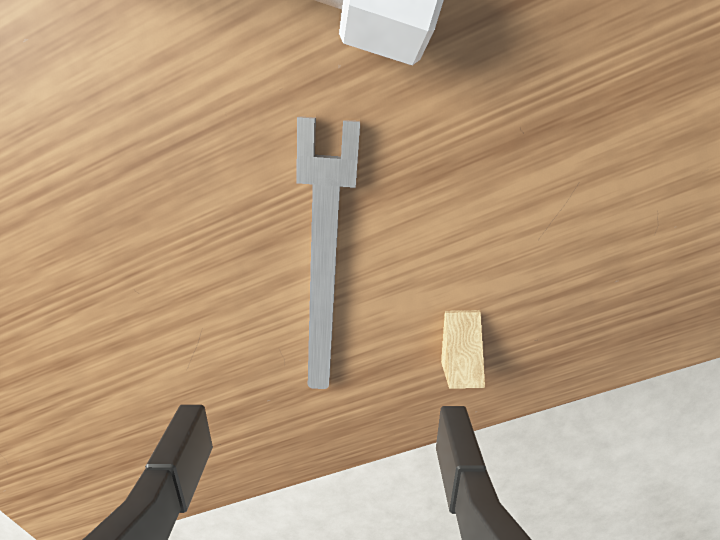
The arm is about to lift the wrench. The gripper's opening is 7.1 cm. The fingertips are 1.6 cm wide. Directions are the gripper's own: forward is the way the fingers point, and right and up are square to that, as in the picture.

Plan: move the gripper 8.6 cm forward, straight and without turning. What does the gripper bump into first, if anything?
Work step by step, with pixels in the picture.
Path of the gripper's tip: (323, 427) to (337, 295)
Height above the table: 15.3 cm to 6.7 cm
Nothing is in the way.
Answer: Nothing
